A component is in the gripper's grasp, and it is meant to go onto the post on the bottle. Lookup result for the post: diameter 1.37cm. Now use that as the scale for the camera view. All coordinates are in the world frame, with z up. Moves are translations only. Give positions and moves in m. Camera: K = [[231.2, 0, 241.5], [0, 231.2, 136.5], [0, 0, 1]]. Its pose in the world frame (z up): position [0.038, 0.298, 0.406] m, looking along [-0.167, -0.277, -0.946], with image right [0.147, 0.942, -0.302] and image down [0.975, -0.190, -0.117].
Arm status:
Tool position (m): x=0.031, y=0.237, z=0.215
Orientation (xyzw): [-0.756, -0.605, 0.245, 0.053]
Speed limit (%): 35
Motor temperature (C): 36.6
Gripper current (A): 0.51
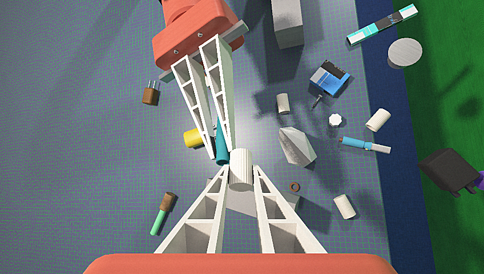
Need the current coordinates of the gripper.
x=0.031, y=0.237, z=0.215
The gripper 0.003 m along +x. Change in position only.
x=0.003, y=0.000, z=0.000
